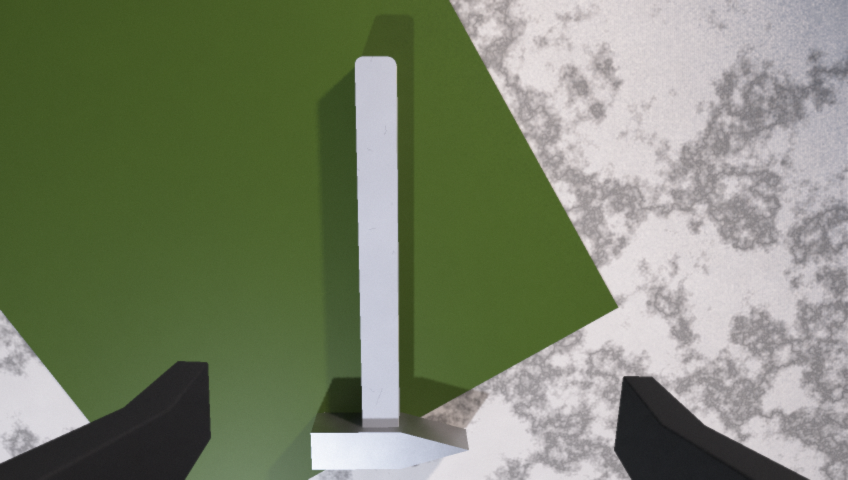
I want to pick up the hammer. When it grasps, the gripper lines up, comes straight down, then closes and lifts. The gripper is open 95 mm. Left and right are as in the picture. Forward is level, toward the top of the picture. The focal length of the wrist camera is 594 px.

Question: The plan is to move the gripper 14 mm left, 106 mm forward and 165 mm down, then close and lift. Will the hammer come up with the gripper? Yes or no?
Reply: No
